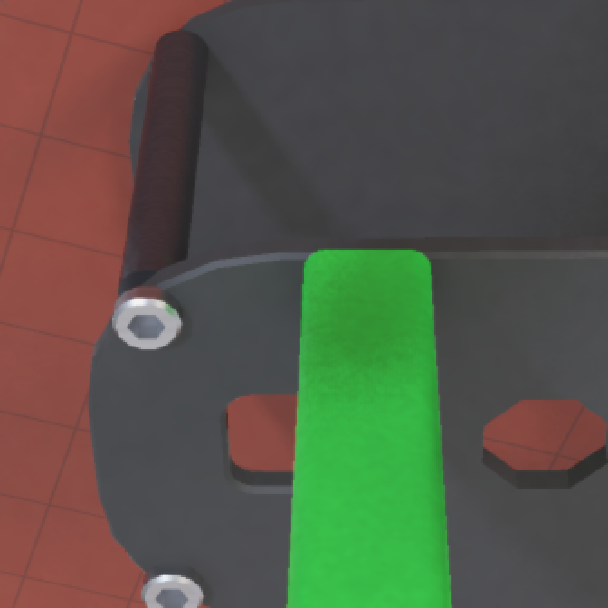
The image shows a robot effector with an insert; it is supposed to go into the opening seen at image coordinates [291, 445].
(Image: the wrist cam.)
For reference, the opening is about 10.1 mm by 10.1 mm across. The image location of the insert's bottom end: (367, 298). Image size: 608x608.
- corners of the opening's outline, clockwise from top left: (224, 399), (354, 399), (356, 489), (230, 490)
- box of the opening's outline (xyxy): [224, 399, 356, 490]
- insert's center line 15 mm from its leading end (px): (368, 431)
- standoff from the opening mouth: 1.7 mm
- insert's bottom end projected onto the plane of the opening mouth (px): (367, 282)
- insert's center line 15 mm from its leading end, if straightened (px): (370, 456)
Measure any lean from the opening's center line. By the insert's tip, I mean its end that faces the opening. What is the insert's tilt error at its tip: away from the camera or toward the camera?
The tip is off by 8.3° away from the camera.
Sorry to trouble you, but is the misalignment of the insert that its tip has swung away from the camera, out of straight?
Yes
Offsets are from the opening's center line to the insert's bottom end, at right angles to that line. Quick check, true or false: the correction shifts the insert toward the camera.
False
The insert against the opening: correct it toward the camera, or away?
away
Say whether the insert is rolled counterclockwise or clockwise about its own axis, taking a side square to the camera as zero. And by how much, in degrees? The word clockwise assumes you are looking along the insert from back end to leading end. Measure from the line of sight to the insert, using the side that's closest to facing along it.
0.2° counterclockwise
